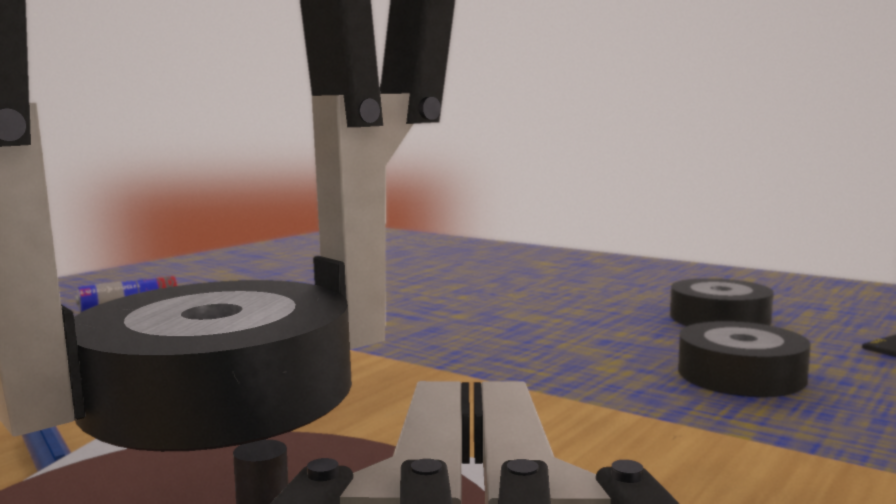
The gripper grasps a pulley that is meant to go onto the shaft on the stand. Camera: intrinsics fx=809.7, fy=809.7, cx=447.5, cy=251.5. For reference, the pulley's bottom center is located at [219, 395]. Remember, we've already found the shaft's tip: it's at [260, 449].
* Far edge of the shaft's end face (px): [258, 439]
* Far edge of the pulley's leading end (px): [219, 355]
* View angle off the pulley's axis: 69.7 deg
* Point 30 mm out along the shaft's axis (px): [251, 290]
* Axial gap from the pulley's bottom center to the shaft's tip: 10.1 mm
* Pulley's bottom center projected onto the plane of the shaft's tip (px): [222, 447]
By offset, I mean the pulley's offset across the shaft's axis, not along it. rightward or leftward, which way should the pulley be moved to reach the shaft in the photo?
rightward
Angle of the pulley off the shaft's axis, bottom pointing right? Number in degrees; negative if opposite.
1.2
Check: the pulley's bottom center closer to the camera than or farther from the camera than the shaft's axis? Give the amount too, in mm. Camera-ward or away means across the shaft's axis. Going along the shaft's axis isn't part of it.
3.2 mm farther
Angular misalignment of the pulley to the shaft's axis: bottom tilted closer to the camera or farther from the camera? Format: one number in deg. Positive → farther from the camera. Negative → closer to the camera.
0.9
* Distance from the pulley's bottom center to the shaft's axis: 7.4 mm
